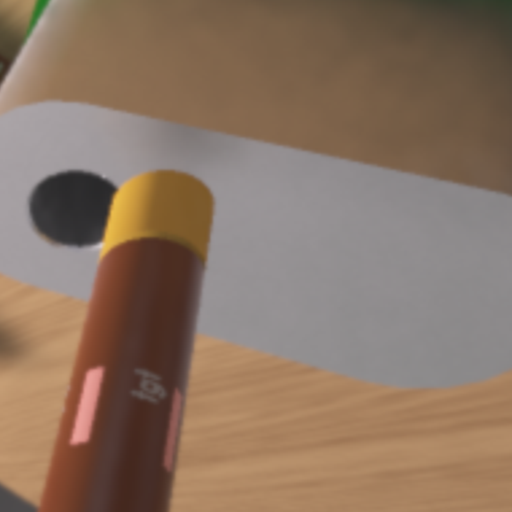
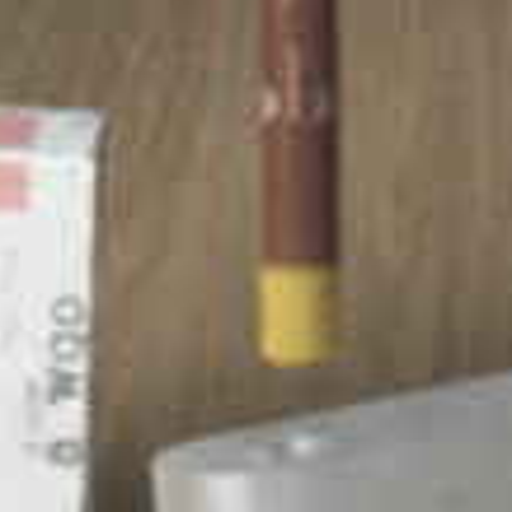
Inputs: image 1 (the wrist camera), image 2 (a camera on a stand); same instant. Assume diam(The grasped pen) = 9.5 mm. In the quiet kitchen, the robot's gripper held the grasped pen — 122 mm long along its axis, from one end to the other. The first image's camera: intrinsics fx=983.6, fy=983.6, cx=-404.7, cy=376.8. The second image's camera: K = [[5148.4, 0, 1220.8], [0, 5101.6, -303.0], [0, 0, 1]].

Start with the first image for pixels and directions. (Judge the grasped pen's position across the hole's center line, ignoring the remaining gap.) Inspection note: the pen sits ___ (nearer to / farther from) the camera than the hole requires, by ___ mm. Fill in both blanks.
Nearer to, 9.2 mm
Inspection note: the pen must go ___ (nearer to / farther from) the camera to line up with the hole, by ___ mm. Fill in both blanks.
Farther from, 9.2 mm
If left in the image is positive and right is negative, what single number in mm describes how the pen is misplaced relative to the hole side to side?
-8.2 mm
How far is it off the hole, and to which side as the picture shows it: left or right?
8.2 mm to the right
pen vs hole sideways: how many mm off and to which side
8.2 mm, right
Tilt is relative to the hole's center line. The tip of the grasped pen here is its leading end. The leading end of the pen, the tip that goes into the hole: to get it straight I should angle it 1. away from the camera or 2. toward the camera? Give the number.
1
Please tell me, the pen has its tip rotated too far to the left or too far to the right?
Too far to the left.
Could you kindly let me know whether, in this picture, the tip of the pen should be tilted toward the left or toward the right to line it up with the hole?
The tip should be tilted toward the right.
